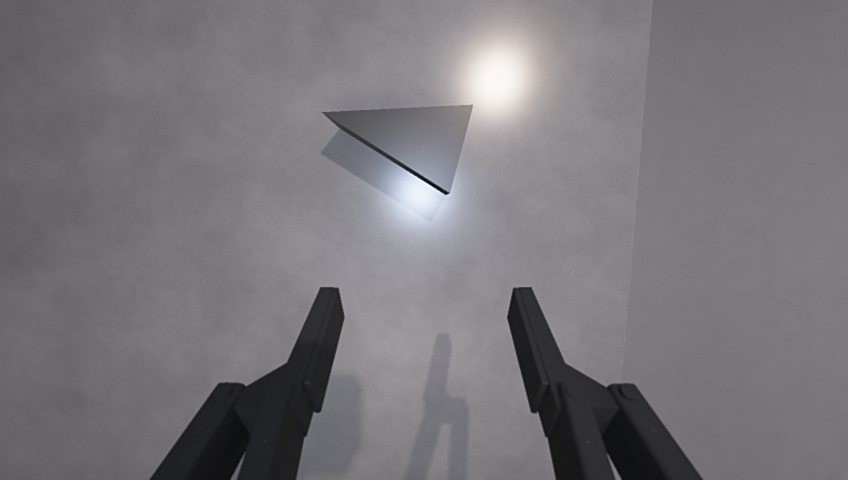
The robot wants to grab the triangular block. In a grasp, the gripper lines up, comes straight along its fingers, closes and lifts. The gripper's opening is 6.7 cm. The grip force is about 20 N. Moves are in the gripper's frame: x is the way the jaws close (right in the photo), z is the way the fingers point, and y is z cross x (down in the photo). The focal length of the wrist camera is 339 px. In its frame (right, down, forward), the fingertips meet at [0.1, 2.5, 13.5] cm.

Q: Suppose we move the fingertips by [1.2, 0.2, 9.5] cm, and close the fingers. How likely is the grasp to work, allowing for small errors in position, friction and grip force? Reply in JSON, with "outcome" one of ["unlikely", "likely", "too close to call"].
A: {"outcome": "too close to call"}

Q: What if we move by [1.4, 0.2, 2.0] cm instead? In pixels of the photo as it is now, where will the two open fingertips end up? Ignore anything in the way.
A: [383, 272] and [531, 272]

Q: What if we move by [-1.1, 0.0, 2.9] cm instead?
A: [331, 256] and [473, 256]
